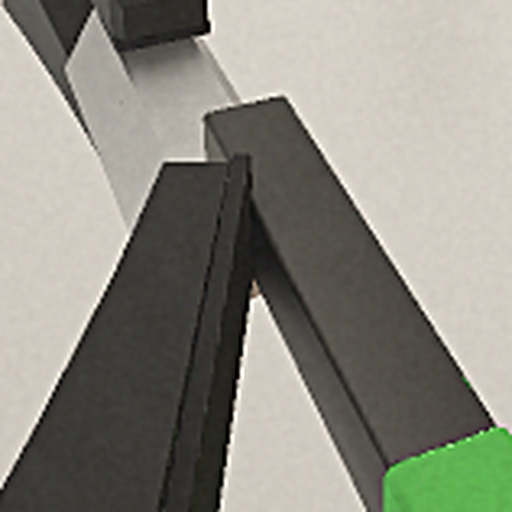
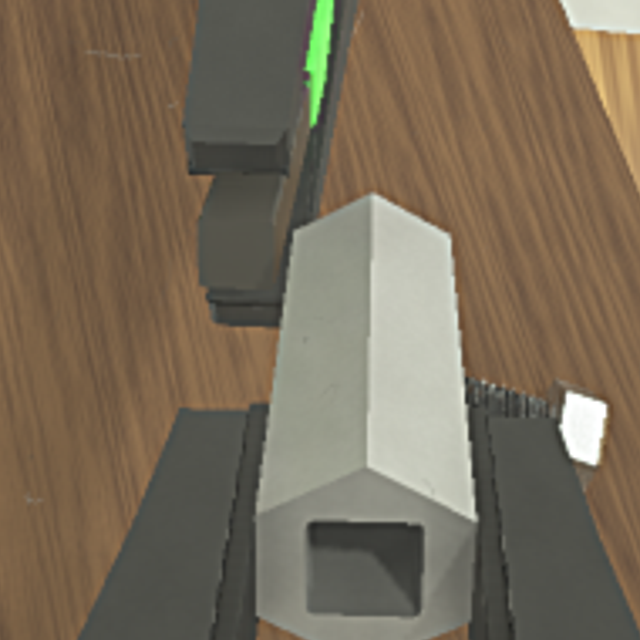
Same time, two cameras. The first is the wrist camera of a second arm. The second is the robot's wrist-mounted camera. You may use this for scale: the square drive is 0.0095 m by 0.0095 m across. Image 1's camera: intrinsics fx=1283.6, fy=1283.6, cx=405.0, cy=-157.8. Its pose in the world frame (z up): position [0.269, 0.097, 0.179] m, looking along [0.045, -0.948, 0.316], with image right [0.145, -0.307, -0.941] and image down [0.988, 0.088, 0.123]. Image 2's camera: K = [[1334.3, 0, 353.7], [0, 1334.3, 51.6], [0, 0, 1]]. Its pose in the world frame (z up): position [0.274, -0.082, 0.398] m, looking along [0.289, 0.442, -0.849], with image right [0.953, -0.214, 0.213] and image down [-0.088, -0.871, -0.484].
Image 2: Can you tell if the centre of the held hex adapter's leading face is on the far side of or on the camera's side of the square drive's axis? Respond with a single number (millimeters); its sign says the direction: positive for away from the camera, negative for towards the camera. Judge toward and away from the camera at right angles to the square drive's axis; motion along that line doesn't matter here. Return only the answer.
-4.0

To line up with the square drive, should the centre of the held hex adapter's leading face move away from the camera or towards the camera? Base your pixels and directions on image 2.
Away

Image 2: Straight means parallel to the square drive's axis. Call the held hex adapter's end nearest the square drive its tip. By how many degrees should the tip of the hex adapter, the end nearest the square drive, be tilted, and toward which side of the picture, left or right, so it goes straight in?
2° to the right

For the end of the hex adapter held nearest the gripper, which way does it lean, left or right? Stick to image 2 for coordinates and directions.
right

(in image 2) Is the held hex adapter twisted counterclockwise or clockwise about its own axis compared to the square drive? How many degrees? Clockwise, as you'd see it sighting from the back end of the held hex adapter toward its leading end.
0 degrees
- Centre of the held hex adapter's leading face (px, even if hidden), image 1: (230, 241)
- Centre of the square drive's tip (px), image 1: (247, 140)
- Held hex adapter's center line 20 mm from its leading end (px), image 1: (186, 153)
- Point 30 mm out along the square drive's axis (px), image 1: (177, 15)
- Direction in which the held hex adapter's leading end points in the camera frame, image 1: [0.41, 0.31, -0.86]
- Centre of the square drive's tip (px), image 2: (235, 255)
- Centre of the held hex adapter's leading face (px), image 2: (371, 271)
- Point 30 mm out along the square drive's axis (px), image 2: (193, 401)
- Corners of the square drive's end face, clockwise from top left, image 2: (196, 218), (274, 222), (274, 290), (198, 287)
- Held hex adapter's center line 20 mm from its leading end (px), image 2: (368, 369)
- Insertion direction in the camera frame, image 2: [0.06, -0.35, 0.93]
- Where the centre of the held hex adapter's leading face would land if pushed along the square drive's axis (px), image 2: (373, 252)
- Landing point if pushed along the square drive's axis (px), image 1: (242, 266)
